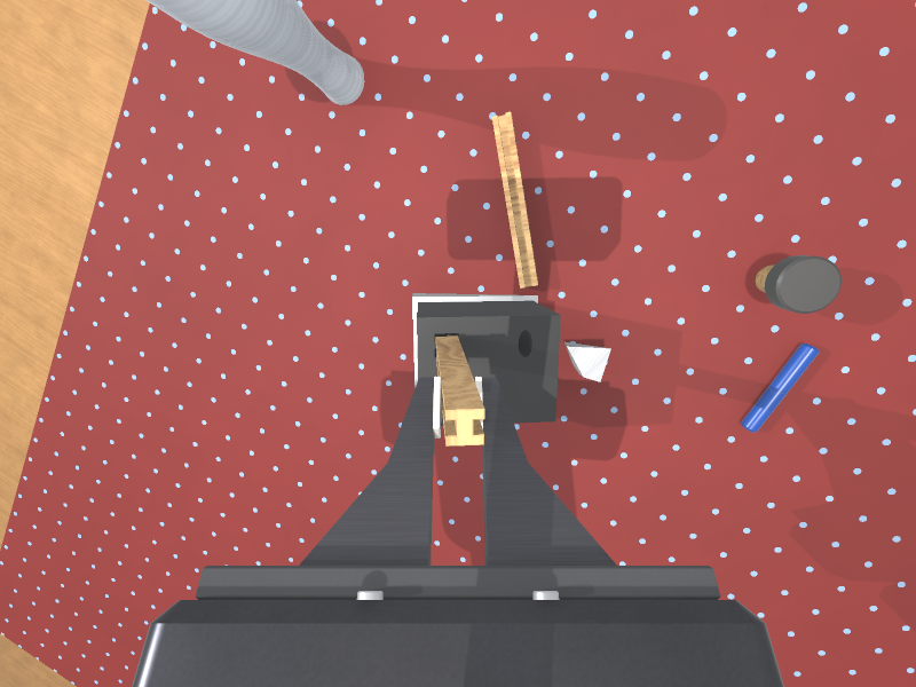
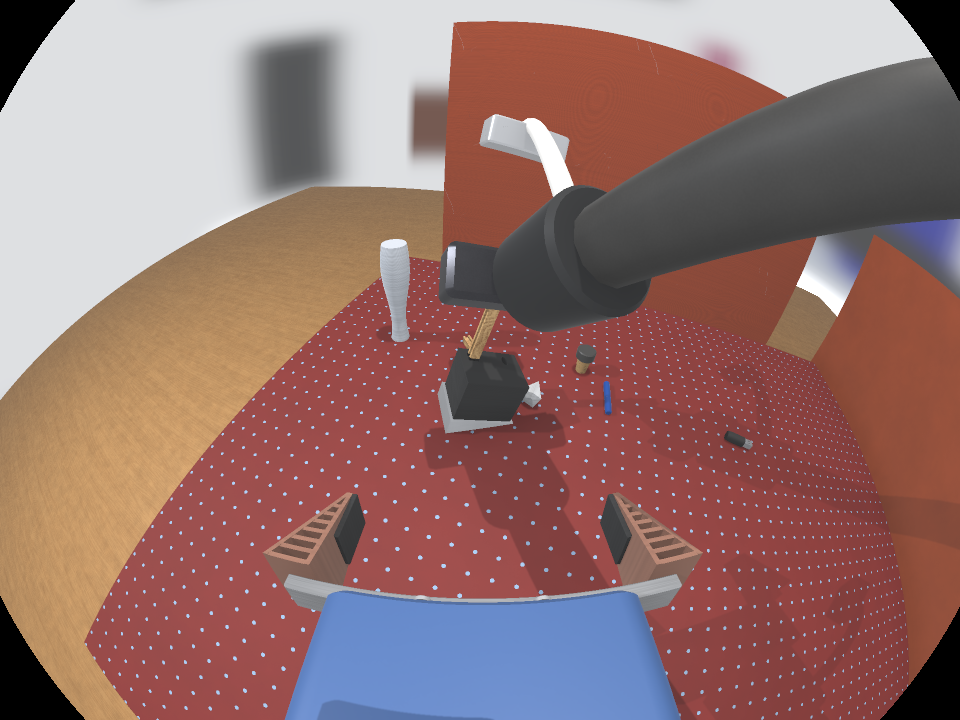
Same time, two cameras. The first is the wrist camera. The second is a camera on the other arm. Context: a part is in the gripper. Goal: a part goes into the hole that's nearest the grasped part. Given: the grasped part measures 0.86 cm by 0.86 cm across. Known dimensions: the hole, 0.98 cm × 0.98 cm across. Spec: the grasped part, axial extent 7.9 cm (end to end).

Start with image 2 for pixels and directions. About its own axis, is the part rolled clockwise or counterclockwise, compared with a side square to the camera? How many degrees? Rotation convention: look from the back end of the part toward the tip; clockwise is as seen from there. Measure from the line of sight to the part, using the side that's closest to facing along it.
Hard to tell from this view: probably between 1° clockwise and 42° counterclockwise. I'd look again from closer, or from another side.

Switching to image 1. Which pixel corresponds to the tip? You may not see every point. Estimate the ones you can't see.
[446, 346]

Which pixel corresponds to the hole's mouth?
[446, 345]

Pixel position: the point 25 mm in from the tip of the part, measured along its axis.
[450, 363]

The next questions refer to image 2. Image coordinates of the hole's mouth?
[472, 357]

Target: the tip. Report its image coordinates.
[473, 355]

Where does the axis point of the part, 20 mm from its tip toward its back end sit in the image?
[480, 337]

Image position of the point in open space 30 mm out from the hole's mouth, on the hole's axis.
[484, 330]

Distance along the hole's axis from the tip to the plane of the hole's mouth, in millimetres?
1.8 mm

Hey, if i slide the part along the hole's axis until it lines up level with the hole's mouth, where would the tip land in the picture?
[472, 357]

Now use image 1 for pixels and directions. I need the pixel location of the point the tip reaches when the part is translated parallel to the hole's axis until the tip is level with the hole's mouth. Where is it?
[446, 345]
